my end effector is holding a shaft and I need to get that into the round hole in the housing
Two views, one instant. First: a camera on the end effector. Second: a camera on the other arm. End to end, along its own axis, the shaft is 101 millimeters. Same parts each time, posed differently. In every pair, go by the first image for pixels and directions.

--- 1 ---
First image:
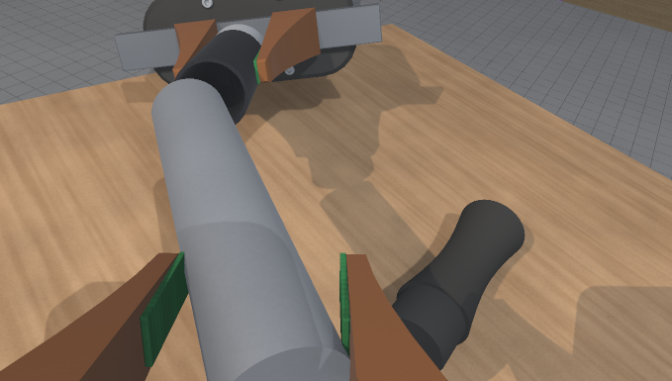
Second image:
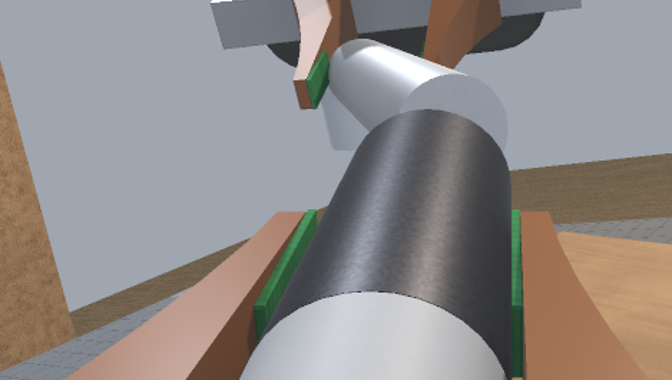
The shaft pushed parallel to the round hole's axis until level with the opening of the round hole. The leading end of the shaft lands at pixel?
(203, 92)

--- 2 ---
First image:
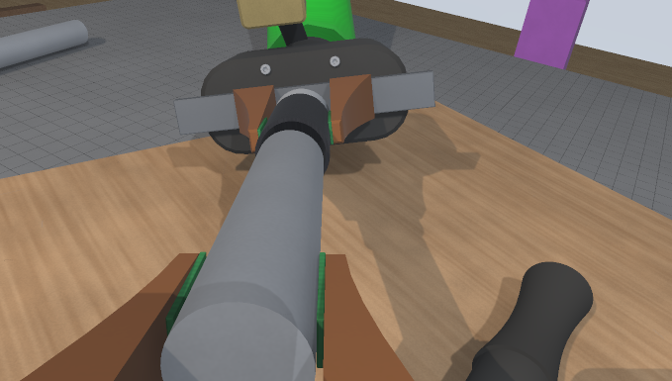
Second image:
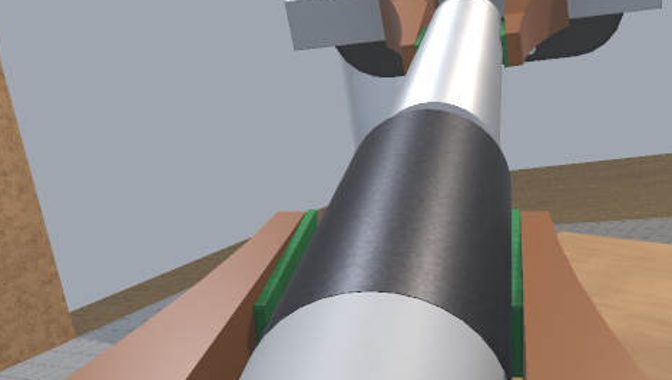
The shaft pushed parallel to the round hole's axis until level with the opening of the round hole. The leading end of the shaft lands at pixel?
(292, 154)
